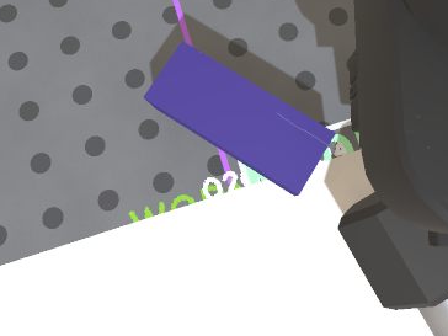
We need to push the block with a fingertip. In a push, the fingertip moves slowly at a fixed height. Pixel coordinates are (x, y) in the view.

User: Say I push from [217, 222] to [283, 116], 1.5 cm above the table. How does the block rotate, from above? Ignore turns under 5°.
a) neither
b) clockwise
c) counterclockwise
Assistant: c
